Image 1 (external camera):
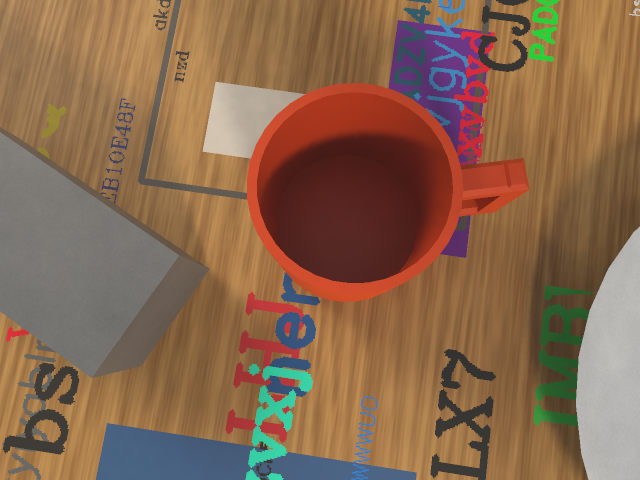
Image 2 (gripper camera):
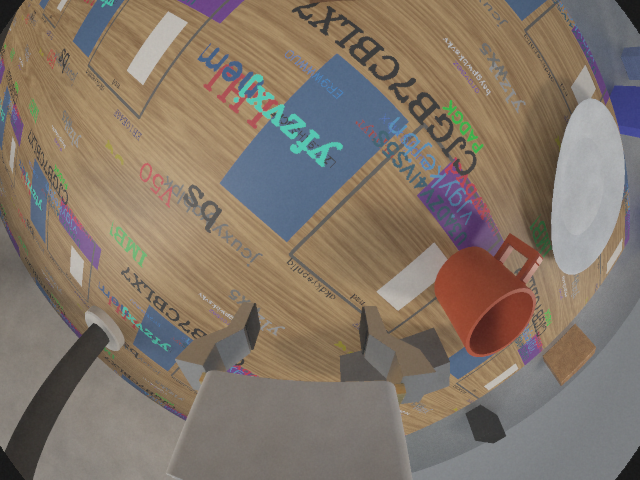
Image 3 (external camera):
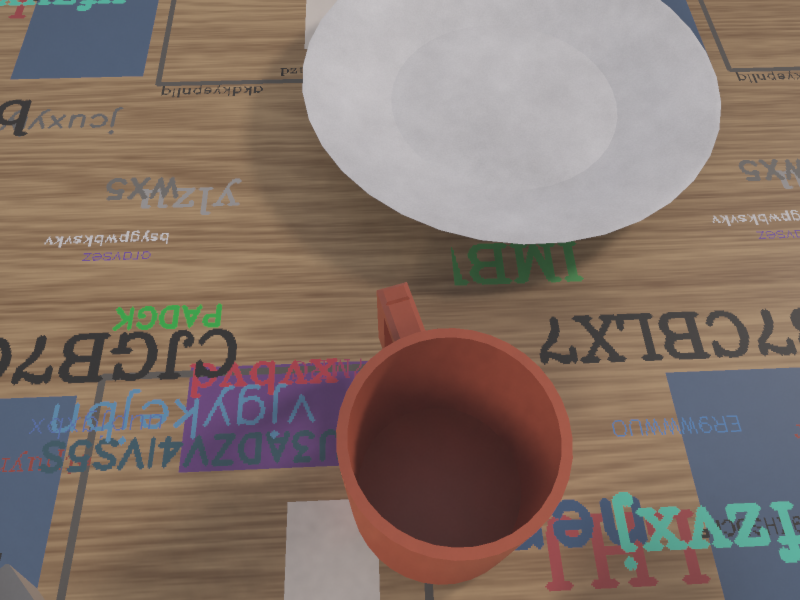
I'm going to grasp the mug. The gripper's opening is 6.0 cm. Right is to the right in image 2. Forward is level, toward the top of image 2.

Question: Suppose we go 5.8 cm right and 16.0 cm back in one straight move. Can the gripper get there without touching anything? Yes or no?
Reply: Yes
